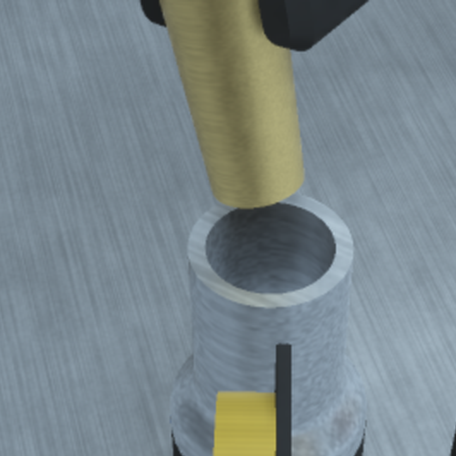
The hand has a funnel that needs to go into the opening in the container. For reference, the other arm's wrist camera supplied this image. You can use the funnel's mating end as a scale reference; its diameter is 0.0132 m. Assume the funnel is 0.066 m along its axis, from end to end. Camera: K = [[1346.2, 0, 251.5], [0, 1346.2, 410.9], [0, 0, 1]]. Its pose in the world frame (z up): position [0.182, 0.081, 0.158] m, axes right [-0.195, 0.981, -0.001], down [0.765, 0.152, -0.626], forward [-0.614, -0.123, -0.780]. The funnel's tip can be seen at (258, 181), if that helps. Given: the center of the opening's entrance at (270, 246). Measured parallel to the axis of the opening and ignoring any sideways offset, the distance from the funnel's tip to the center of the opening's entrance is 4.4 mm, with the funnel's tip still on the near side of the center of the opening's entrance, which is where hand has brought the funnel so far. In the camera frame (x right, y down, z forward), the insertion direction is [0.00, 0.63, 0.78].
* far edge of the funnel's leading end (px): (259, 156)
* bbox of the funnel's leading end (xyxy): [211, 156, 304, 208]
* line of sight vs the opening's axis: 46 degrees
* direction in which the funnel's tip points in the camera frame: [0.17, 0.74, 0.65]
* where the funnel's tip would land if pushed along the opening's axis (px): (257, 211)
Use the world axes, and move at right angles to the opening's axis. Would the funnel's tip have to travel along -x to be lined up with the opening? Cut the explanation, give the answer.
no
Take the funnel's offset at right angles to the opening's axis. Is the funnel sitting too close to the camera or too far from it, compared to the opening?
Too far
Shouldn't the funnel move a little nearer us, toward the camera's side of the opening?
Yes
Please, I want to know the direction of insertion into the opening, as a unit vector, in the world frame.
[0.00, 0.00, -1.00]
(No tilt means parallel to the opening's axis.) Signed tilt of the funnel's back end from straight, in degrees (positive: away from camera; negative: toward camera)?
+10°
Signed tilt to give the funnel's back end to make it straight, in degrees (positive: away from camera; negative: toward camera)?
-10°
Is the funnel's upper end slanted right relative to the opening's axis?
no
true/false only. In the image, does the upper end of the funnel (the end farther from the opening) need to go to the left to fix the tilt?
false
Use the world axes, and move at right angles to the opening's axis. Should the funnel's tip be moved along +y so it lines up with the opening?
yes
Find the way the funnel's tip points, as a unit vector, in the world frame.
[0.13, 0.20, -0.97]
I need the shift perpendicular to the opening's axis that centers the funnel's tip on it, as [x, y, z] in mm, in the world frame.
[5.4, 2.5, 0.0]
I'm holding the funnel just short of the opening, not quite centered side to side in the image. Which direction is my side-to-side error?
Leftward.
